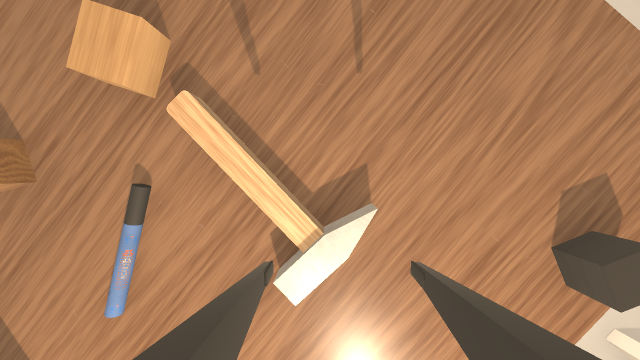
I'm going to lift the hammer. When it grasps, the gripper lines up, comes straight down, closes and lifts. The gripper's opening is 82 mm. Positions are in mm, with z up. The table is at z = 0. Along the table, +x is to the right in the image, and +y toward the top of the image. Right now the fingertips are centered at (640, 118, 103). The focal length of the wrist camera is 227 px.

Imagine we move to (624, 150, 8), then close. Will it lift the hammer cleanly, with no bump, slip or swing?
No.
